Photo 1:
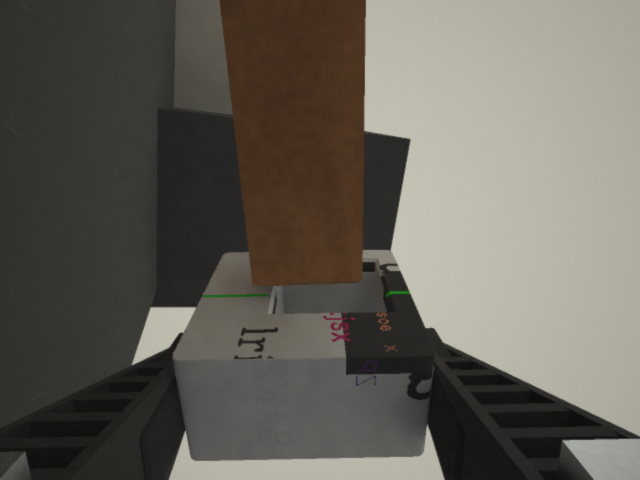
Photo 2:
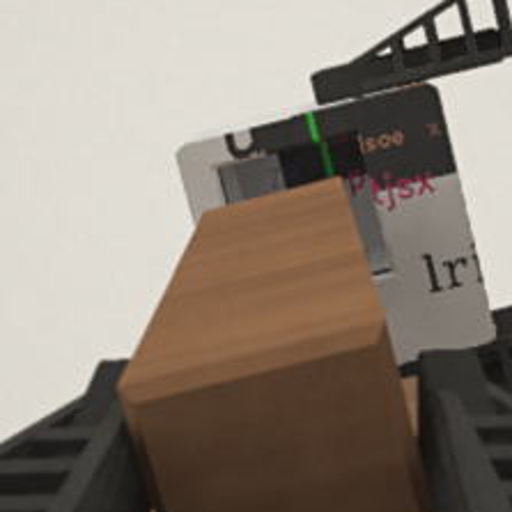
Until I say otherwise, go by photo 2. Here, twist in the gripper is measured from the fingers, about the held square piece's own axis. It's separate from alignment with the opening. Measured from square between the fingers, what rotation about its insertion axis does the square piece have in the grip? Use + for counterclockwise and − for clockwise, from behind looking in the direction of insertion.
13°

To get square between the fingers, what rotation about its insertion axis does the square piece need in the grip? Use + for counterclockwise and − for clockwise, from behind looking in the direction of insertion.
-13°

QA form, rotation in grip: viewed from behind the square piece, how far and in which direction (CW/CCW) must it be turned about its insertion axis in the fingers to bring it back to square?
13° CW

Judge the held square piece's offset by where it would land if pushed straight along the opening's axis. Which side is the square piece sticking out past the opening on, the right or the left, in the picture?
left

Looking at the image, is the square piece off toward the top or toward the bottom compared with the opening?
It's off toward the bottom of the image.

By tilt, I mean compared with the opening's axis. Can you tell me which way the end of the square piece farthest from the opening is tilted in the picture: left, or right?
Right

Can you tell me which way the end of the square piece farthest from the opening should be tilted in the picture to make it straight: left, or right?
Left

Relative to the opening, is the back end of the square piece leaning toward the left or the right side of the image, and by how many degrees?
Toward the right side, 2 degrees
